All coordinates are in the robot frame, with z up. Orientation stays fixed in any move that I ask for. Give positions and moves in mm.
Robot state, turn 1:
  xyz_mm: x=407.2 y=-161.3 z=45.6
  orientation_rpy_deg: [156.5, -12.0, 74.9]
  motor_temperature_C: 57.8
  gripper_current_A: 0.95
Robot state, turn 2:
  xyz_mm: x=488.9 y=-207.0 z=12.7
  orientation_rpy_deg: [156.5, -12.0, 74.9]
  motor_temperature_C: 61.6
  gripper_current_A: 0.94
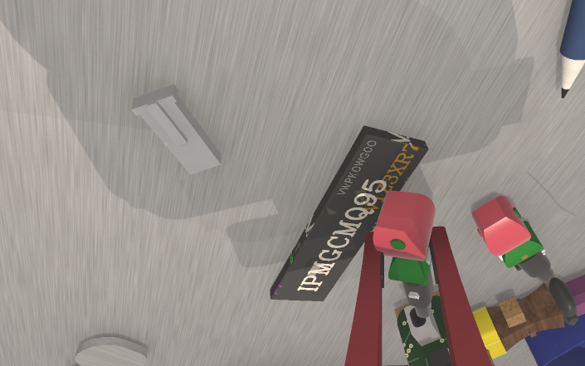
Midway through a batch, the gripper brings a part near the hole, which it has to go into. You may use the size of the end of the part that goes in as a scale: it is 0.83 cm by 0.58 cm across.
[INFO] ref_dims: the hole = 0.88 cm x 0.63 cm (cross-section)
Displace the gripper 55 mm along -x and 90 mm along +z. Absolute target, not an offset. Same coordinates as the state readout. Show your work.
Now at x=488.9 y=-207.0 z=12.7
Move by x=-55.0 y=0.0 z=90.0
x: 488.9 - 55.0 = 433.9
y: -207.0 + 0.0 = -207.0
z: 12.7 + 90.0 = 102.7
Answer: x=433.9 y=-207.0 z=102.7
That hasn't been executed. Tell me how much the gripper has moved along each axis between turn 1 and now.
x=81.7 y=-45.7 z=-32.9
